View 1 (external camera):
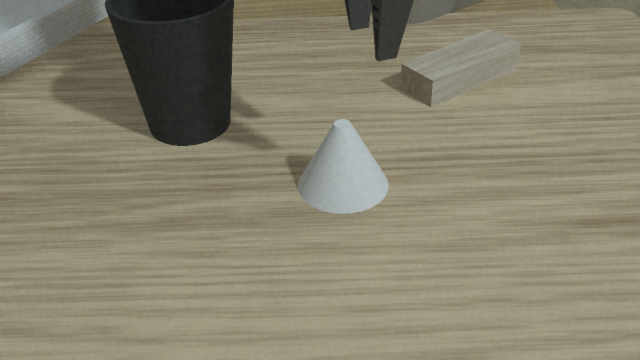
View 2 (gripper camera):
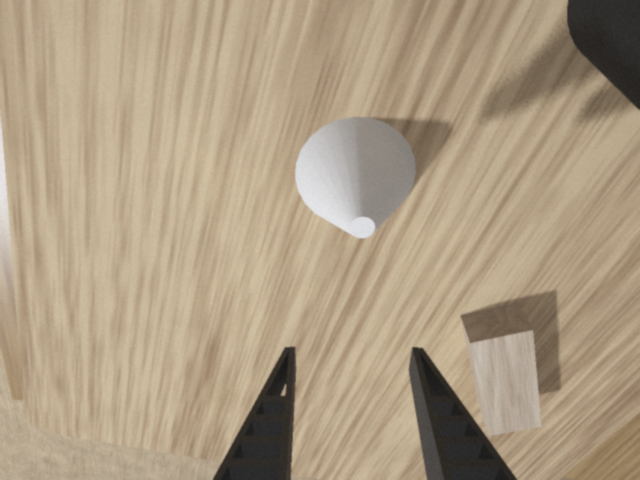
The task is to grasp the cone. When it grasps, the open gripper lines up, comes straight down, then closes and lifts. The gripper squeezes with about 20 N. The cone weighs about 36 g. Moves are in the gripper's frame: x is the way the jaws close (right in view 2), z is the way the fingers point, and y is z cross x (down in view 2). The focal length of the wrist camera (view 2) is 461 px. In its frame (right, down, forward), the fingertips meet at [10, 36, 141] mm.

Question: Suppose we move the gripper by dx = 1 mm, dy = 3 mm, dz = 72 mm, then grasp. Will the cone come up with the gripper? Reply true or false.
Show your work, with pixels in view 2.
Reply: Open fingertips: [304, 235] and [384, 235]
Their height above the table: 21 mm
Way in: clear.
The fingers overlap it by 5 mm from their tips.
They only catch its edge, so the first finger pushes it aside.
Answer: false

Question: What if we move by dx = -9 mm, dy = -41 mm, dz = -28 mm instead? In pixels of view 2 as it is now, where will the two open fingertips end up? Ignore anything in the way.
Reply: [242, 329] and [411, 329]

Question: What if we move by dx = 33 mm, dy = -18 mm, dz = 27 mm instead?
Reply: [397, 257] and [502, 257]

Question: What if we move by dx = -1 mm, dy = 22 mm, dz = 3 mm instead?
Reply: [296, 395] and [399, 396]
